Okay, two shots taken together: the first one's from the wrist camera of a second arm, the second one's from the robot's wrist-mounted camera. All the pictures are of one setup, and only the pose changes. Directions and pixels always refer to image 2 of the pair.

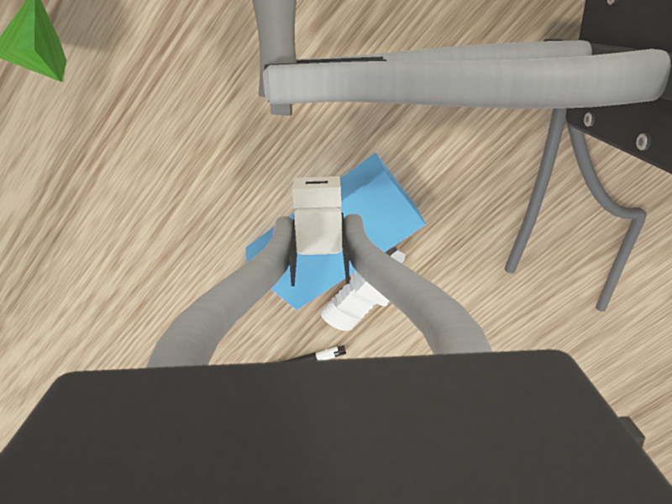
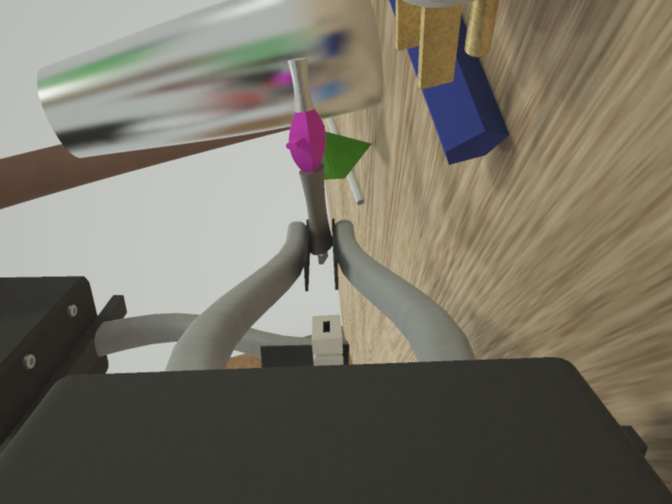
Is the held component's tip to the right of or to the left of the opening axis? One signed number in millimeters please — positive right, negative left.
0.6
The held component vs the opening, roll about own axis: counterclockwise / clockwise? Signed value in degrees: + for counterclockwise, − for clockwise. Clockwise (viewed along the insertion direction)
-18
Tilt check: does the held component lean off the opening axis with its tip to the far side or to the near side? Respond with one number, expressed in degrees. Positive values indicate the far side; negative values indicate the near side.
1
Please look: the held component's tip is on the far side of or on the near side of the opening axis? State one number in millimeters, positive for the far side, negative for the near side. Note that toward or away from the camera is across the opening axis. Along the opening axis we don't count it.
10.5

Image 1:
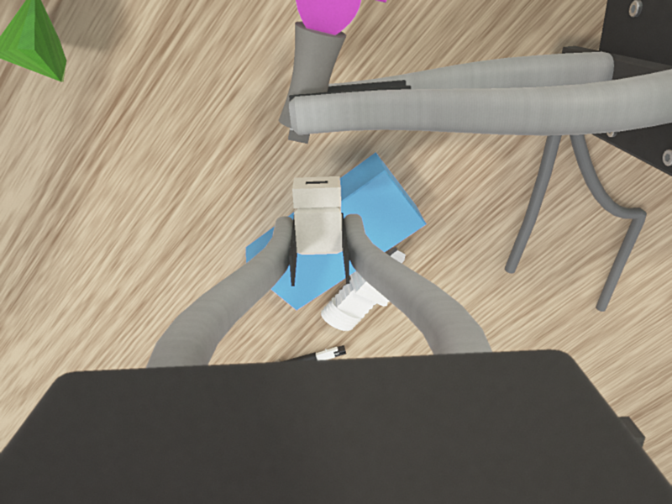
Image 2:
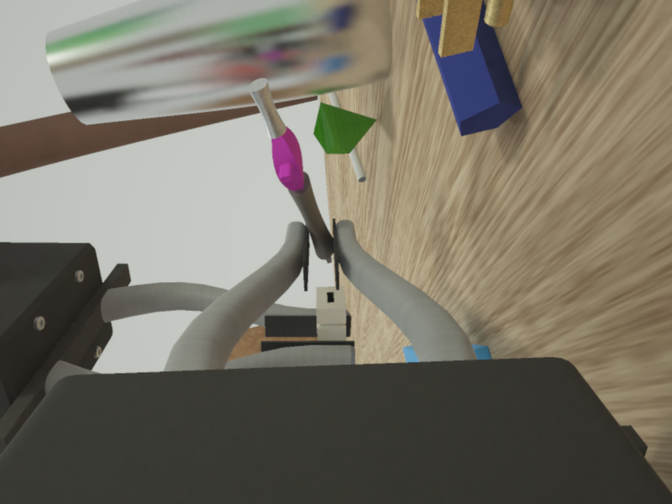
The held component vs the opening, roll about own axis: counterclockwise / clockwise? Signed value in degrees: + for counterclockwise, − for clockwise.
0
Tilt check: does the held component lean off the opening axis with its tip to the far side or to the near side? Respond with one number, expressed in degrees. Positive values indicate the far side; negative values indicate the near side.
15
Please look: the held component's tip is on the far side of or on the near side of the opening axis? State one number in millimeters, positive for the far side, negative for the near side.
5.6

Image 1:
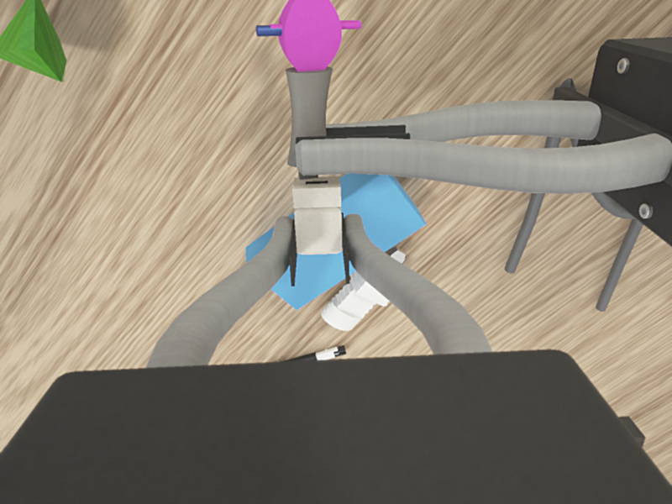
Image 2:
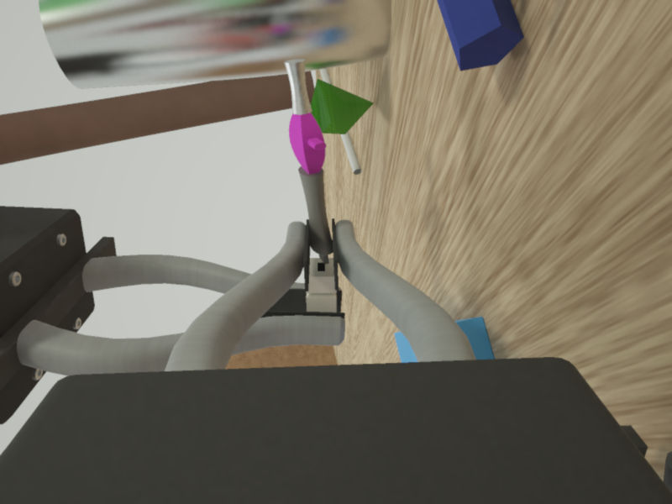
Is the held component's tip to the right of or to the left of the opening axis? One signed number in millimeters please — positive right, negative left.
1.1
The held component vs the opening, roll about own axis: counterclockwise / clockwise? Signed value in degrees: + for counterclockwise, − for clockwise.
19
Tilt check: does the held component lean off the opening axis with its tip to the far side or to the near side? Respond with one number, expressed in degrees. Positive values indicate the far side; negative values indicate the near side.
4
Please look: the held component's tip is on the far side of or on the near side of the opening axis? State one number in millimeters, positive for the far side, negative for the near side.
2.9
